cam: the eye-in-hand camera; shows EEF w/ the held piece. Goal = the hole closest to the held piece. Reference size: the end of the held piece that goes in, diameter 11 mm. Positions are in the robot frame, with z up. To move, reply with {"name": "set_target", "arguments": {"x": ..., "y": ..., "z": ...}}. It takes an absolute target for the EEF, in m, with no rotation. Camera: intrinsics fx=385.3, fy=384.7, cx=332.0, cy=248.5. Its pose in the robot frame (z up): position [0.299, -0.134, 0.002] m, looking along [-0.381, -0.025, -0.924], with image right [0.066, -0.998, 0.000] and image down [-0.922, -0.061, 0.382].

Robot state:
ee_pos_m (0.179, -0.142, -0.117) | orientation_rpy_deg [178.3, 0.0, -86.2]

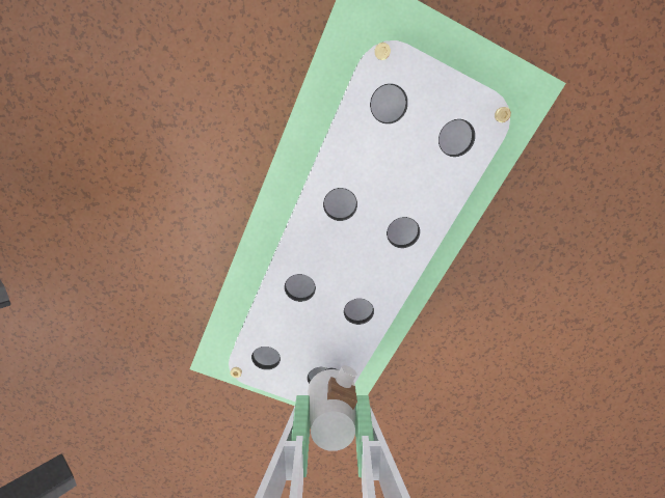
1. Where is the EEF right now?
(0.179, -0.142, -0.117)
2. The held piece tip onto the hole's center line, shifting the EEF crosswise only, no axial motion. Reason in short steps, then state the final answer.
Now at (0.179, -0.142, -0.117)
Move by (-0.001, 0.005, 0.000)
x: 0.179 - 0.001 = 0.178
y: -0.142 + 0.005 = -0.137
z: -0.117 + 0.000 = -0.117
Final answer: {"name": "set_target", "arguments": {"x": 0.178, "y": -0.137, "z": -0.117}}
